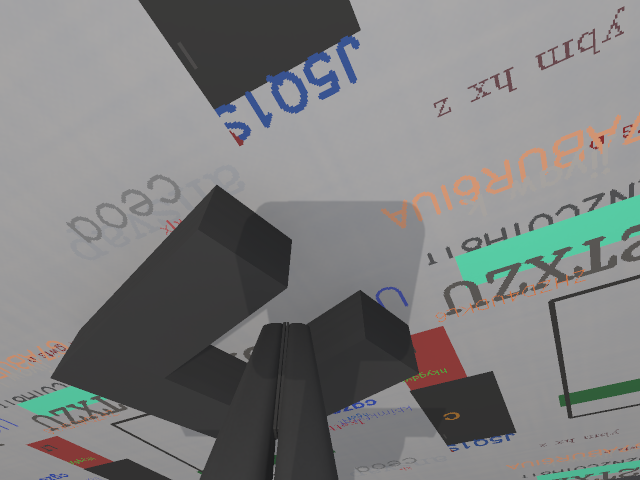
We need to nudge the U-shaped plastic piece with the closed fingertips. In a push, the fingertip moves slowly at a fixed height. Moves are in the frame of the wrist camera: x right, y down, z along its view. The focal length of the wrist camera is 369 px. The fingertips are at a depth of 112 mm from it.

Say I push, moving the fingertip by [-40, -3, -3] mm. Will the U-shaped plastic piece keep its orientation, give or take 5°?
No.
